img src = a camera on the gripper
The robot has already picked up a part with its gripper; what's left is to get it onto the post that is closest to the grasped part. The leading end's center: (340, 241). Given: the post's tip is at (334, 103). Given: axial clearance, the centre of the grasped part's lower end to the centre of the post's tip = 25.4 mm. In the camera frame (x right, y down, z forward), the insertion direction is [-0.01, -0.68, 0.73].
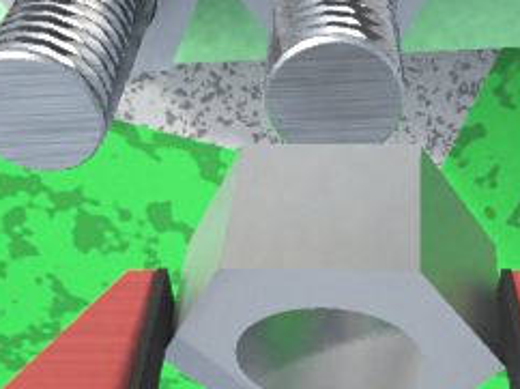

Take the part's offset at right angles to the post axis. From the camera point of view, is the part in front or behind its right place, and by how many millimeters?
Behind, 7 mm

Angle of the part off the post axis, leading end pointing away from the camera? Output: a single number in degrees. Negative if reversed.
-8.1

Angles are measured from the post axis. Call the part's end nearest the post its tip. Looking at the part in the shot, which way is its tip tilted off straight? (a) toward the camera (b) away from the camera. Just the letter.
a

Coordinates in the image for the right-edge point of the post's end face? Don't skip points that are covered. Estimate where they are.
(401, 103)

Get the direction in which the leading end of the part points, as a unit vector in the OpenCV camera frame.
[0.06, -0.78, 0.62]

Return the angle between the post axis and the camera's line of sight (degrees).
31.7 degrees

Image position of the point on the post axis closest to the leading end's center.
(334, 201)
